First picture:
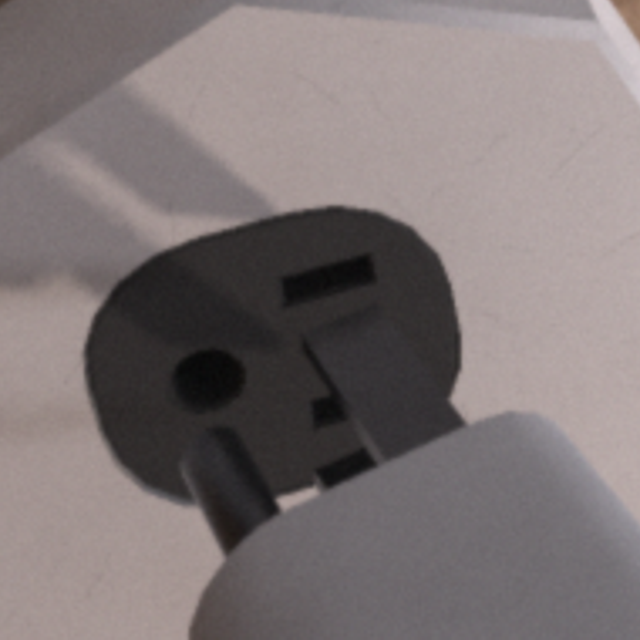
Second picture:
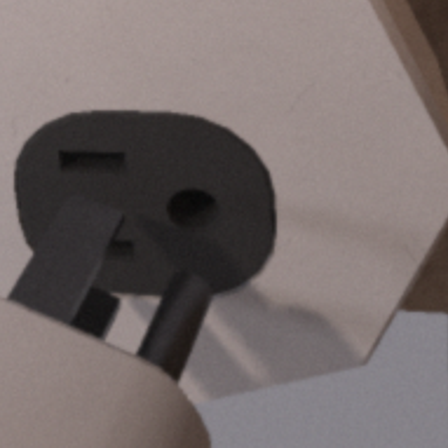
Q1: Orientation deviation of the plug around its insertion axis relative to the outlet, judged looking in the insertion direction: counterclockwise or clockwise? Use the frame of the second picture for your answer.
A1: clockwise
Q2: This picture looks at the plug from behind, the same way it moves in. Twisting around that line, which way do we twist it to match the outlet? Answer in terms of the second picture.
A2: Counterclockwise.
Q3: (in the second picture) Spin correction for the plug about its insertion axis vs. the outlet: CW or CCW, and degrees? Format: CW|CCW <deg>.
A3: CCW 7
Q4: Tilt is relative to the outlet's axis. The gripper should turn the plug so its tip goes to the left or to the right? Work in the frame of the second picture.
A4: So the tip goes to the left.
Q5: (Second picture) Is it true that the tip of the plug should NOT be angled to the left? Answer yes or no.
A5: no
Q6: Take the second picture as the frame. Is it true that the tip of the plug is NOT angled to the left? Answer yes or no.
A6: yes
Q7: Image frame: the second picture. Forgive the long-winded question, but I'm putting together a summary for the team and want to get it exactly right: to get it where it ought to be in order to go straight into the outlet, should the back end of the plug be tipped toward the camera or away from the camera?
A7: Toward
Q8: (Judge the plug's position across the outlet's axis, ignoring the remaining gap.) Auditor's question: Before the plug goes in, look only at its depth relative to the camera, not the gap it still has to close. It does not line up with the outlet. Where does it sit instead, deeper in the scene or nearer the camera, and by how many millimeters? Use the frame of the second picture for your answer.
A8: Deeper in the scene, 1 mm
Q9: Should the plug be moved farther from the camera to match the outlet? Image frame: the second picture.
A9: No
